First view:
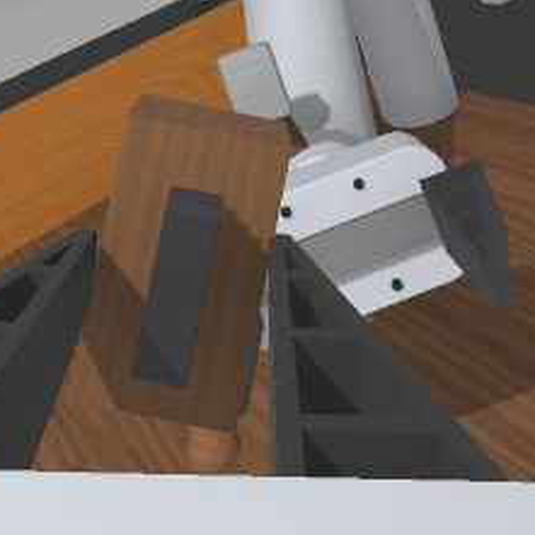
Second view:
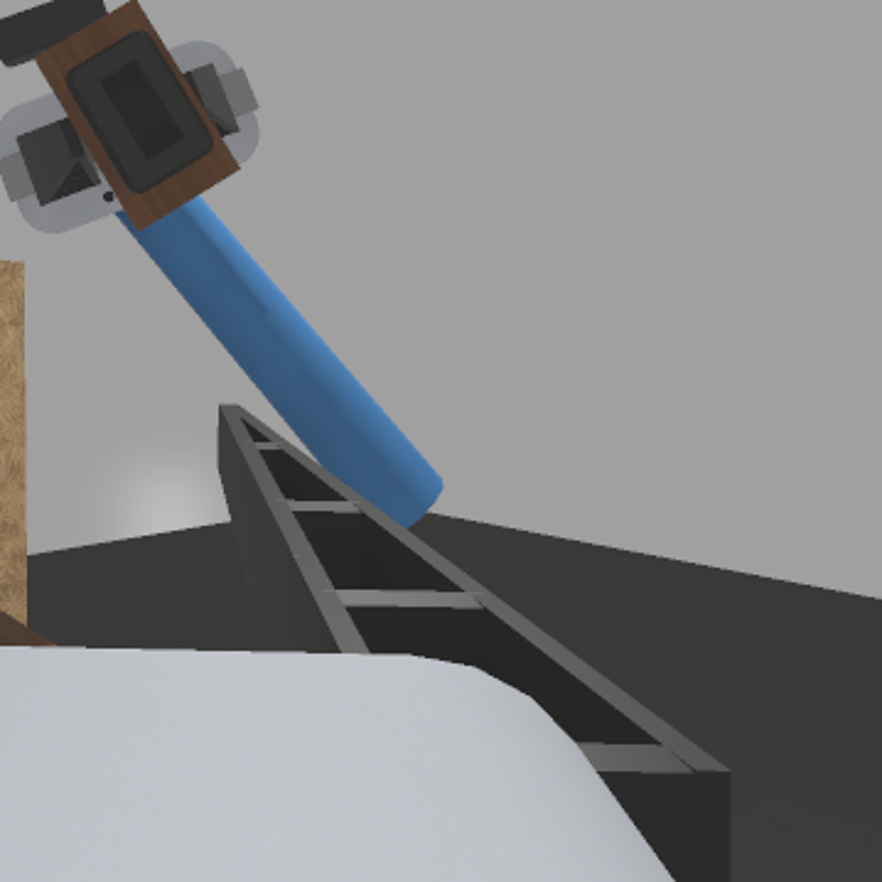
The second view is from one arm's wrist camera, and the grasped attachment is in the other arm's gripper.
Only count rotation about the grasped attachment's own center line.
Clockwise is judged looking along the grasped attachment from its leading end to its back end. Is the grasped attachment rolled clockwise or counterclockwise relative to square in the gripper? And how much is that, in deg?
counterclockwise, 10 deg

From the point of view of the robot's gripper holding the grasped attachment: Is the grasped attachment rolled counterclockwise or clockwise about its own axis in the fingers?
clockwise

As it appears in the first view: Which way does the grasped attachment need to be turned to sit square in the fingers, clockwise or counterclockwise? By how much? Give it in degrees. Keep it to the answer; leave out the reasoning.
counterclockwise, 10 deg
